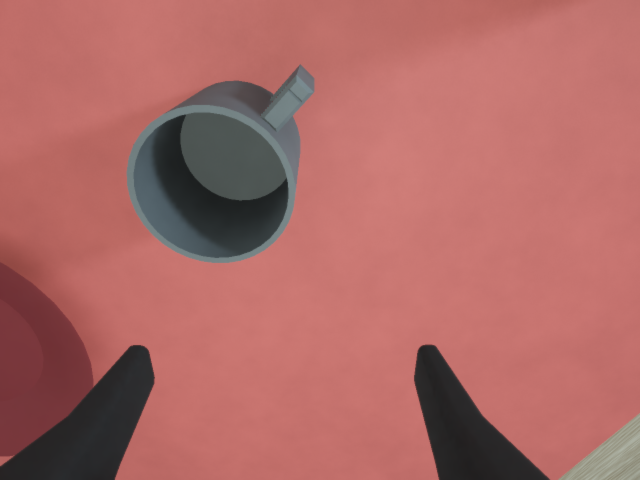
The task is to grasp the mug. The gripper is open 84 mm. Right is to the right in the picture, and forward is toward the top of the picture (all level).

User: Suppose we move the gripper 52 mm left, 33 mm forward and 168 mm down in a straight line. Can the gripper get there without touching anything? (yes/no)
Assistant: no
